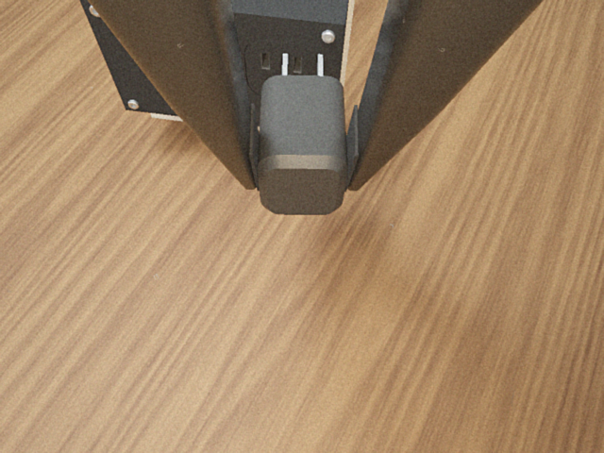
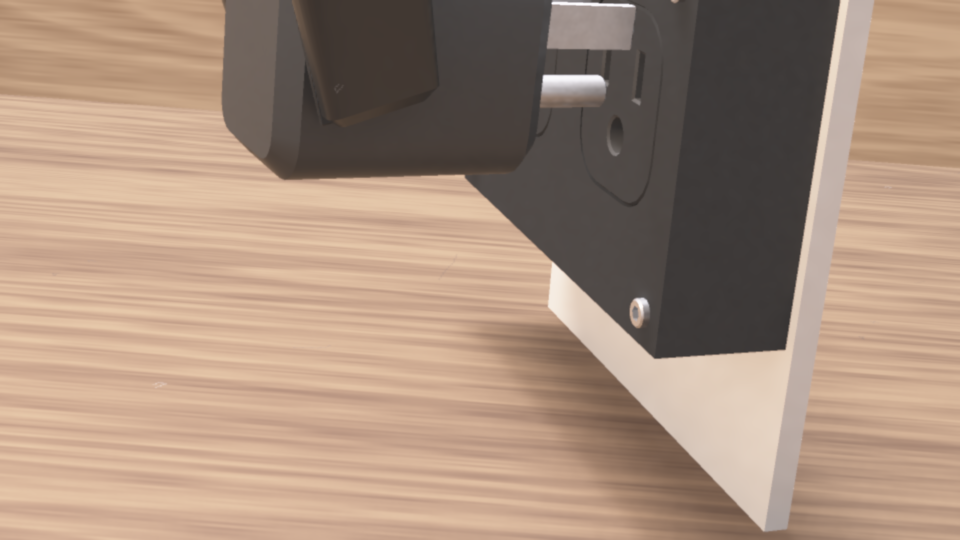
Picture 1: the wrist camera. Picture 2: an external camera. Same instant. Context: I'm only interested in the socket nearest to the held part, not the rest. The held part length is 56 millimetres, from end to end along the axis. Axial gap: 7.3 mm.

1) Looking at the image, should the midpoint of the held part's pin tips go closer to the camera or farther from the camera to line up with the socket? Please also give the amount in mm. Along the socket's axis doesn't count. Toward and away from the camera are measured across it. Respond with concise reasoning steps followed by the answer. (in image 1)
Image 1: tip at (302, 71), socket at (281, 72)
Image 2: tip at (605, 53), socket at (618, 99)
Let g be the gap along the axis, d the offset away from image 1's camera, and s the offset to the right in image 1
s ≈ 7.8 mm
In image 1 it looks -2.5 mm out along the axis: 0.71 g + 0.7 d - 0.02 s = -2.5
In image 2 it looks -7.0 mm across the axis (down is positive): 0.92 d + 0.38 s = -7.0
Solving: g = 7.4 mm, d = -10.8 mm
Answer: Farther, 10.8 mm

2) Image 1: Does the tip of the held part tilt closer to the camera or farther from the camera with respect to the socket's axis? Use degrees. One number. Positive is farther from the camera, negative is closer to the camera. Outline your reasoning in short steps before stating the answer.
Tip at (302, 71)
50 mm back along its center line: (302, 179)
If it were straight, that would be at (280, 180)
The difference has a component of 4.8 px closer to the camera
At about 1.68 px/mm, that's 4.8 / 1.68 = 2.9 mm
Its back end leans asin(2.9 / 50) = 3° that way, so its tip points farther from the camera
Answer: 3
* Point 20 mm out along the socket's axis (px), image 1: (273, 110)
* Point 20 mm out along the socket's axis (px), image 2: (501, 100)
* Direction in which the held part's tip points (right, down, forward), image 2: [0.89, -0.06, 0.45]
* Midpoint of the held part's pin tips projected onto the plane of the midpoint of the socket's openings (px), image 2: (649, 53)
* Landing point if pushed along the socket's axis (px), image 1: (305, 57)

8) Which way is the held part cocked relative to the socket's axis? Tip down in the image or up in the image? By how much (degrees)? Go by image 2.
0°
